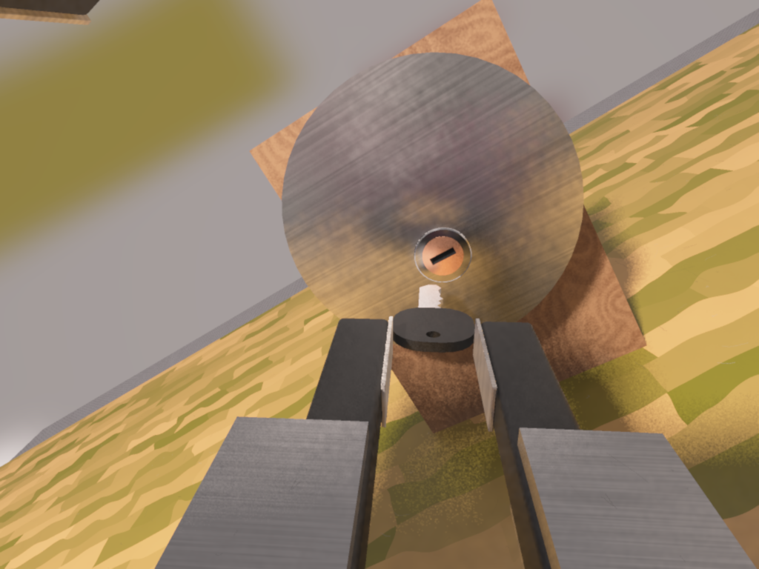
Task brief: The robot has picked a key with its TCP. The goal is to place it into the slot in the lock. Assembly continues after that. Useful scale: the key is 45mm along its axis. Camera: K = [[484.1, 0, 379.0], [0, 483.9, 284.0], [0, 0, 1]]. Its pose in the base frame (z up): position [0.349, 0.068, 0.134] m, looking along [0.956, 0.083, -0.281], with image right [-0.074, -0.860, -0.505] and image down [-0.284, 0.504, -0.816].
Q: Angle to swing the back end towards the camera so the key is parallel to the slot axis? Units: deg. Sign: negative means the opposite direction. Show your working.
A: If it were straight, the key would be seen about 22° from end-on
It's seen about 21° from end-on
Its back end leans 22 - 21 = 1° towards the camera, so its tip points away from the camera
Answer: -1
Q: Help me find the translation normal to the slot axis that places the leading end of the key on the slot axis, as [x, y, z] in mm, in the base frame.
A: [-1.4, -7.3, 5.5]
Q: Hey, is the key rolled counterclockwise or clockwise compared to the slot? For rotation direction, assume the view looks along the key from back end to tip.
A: clockwise
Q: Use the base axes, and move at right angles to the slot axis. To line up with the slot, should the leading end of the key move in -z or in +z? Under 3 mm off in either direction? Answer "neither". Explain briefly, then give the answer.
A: Move right ≈ 4.6 mm, along [-0.17, -0.90, -0.40]
Move away from the camera ≈ -8.1 mm, along [0.07, 0.39, -0.92]
z: 4.6 × -0.4 + -8.1 × -0.92 = 5.6 mm
Answer: +z
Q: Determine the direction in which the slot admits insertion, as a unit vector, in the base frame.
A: [0.98, -0.18, 0.00]
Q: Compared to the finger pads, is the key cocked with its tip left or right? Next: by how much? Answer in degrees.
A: 1 degree right
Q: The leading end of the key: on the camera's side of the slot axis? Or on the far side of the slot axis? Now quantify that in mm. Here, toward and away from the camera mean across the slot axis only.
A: 8.1 mm to the far side
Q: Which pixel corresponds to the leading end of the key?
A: (432, 287)
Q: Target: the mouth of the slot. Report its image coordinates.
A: (442, 256)
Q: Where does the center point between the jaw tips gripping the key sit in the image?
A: (433, 335)
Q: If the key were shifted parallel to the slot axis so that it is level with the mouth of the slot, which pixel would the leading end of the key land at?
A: (431, 277)
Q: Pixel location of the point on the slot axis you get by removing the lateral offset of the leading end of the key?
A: (443, 264)
